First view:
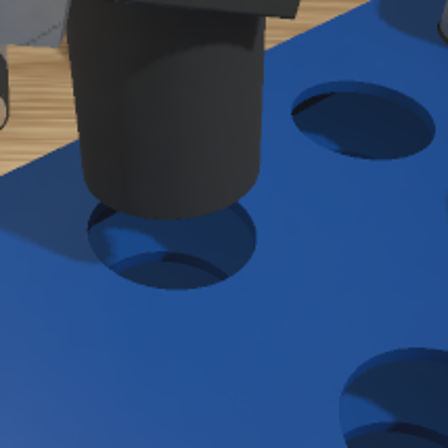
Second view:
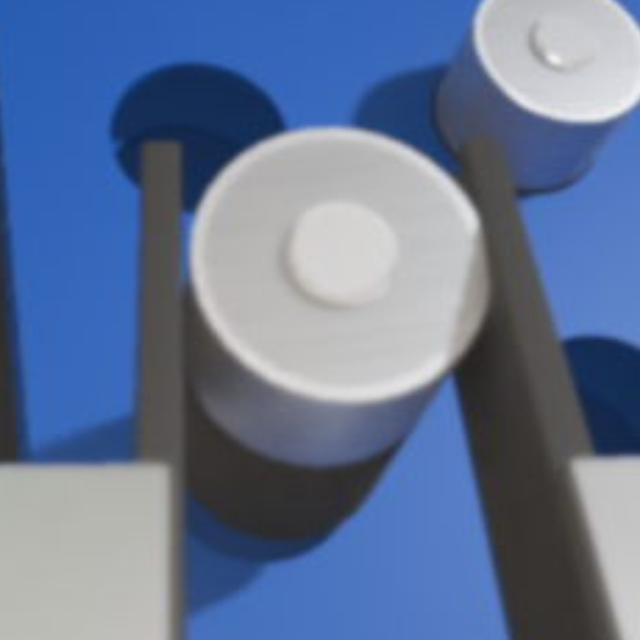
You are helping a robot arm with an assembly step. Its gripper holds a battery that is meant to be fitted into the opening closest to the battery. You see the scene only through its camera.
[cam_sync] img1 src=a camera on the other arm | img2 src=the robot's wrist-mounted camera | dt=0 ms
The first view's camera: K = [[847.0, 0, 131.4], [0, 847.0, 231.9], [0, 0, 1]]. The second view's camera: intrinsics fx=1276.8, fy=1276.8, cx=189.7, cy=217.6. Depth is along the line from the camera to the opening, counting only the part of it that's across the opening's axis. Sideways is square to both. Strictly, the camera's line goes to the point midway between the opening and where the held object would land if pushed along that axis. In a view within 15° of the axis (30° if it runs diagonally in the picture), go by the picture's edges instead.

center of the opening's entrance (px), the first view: (171, 230)
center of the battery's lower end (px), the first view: (170, 168)
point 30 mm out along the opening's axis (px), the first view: (184, 62)
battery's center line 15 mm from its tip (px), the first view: (167, 76)
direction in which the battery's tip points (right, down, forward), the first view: [0.06, 0.78, 0.62]
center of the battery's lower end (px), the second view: (277, 434)
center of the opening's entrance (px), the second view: (257, 459)
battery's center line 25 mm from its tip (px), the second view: (304, 360)
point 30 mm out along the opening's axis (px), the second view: (306, 369)
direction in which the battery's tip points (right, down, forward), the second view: [-0.05, 0.45, 0.89]
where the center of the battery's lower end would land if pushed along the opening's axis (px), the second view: (258, 468)
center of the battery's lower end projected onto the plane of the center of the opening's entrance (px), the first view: (166, 233)
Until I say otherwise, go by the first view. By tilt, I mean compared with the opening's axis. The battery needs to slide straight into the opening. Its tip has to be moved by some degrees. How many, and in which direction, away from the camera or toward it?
2 degrees, away from the camera.
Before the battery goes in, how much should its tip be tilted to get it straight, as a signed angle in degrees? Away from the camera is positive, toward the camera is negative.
+2°
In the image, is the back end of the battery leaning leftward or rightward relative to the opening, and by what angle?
Leftward, 5°
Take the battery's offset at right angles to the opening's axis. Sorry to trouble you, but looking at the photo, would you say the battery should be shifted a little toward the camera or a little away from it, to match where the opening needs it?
away
